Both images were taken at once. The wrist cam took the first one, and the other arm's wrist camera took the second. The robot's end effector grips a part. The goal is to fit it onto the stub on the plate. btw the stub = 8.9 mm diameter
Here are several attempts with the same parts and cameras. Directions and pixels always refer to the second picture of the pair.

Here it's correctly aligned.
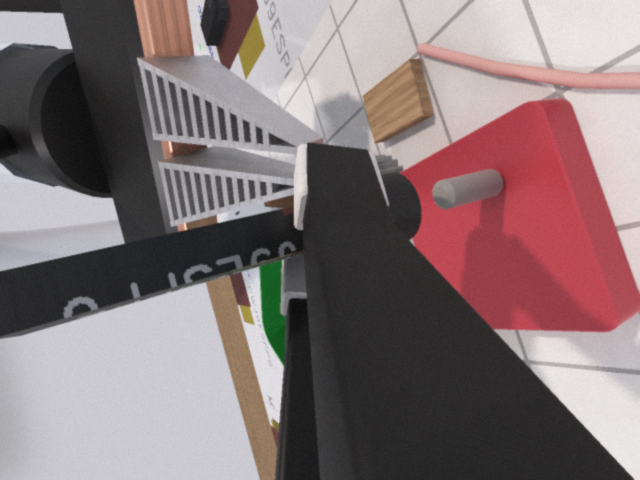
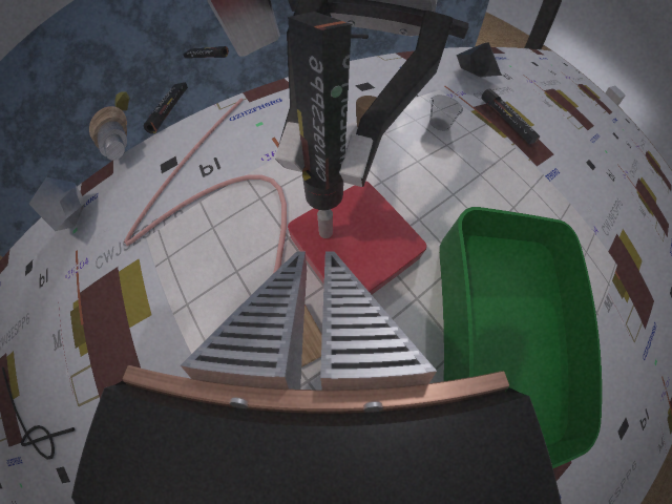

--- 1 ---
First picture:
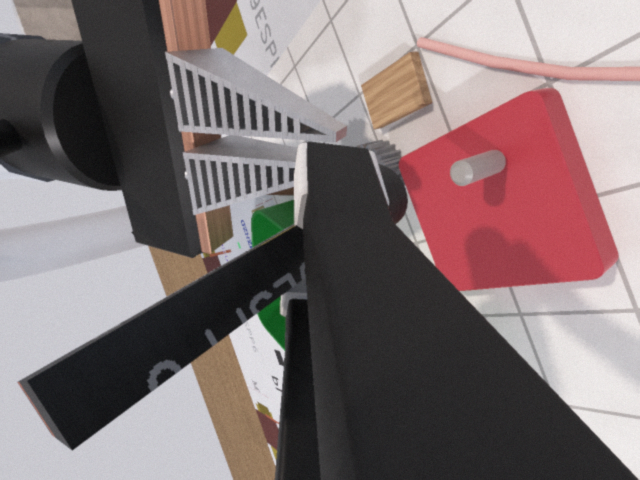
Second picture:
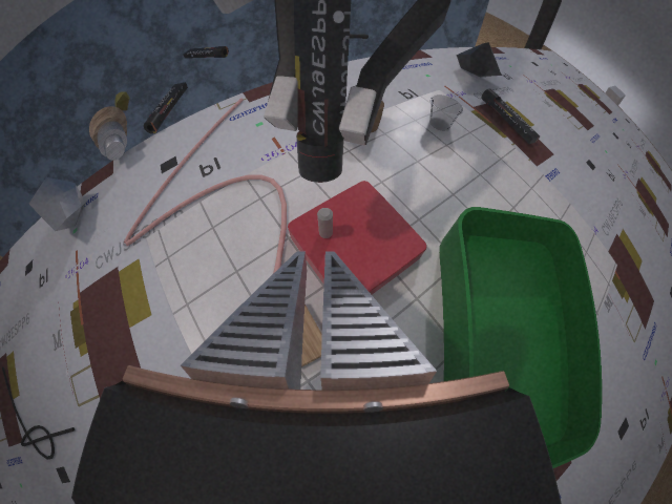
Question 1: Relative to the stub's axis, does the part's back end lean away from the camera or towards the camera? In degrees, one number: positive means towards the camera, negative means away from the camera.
-14
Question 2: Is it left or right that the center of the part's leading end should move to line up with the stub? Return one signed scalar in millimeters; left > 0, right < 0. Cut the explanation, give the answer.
-1.2
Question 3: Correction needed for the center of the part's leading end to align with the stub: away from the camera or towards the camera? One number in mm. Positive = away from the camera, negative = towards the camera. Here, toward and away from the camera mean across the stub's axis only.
1.8

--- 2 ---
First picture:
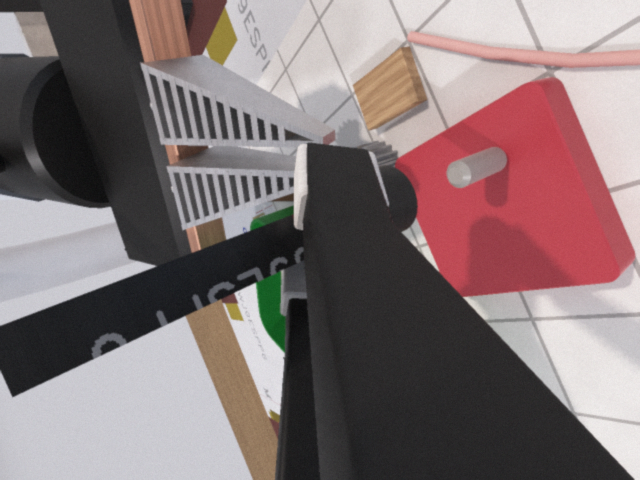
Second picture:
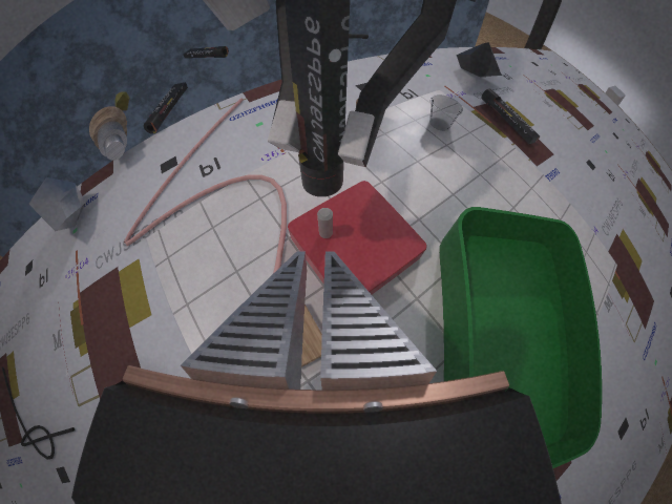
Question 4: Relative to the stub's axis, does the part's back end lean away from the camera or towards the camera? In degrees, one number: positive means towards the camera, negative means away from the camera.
-1
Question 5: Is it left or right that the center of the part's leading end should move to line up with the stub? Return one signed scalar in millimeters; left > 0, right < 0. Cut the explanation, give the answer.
-0.5
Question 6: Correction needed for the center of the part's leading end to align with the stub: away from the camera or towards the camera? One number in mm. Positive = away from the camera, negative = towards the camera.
1.2

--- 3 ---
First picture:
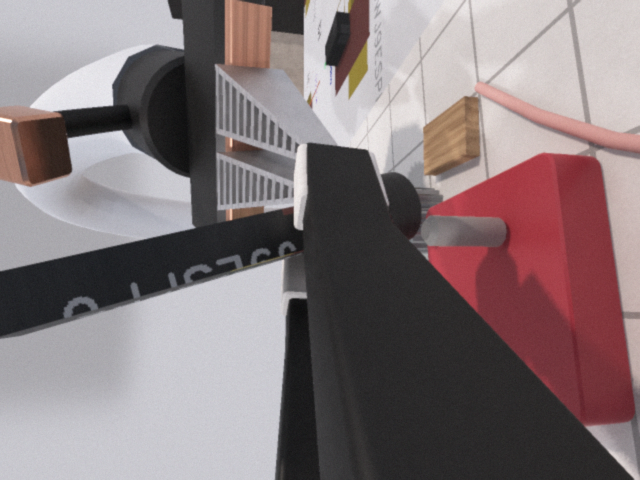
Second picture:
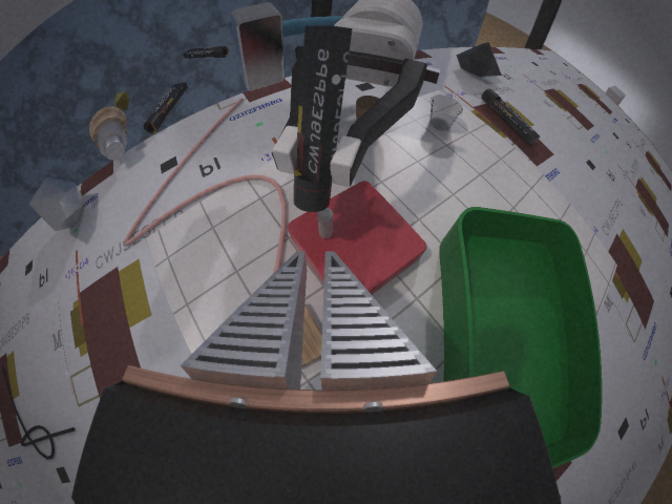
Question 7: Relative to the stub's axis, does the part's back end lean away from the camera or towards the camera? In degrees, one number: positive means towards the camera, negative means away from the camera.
-20
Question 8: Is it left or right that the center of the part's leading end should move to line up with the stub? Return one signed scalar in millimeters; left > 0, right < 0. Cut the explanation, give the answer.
-7.0
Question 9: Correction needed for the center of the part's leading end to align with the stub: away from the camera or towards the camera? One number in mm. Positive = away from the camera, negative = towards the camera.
-0.8

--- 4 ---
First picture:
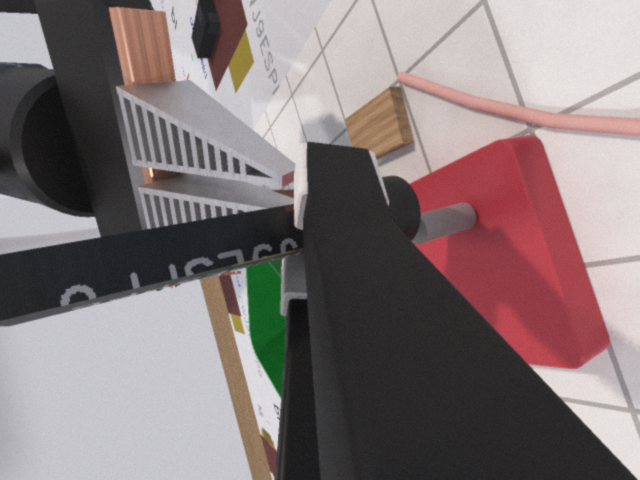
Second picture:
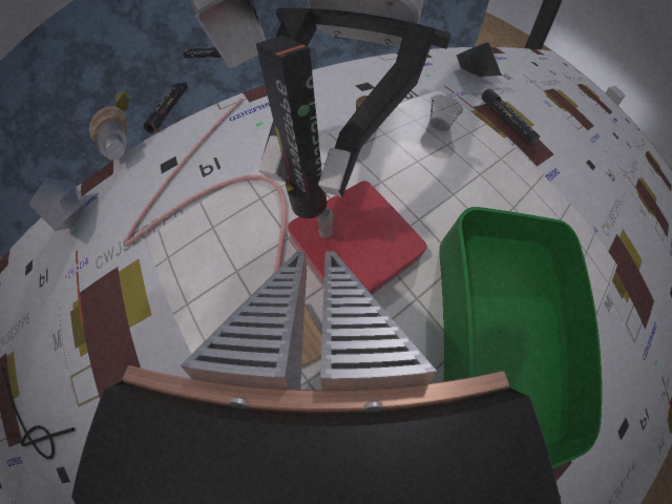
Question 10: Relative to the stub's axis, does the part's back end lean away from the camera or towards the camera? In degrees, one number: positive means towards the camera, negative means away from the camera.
-1
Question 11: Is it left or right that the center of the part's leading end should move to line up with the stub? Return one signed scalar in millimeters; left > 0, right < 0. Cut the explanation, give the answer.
-8.4
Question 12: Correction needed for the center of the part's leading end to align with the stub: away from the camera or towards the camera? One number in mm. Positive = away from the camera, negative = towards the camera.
-1.4
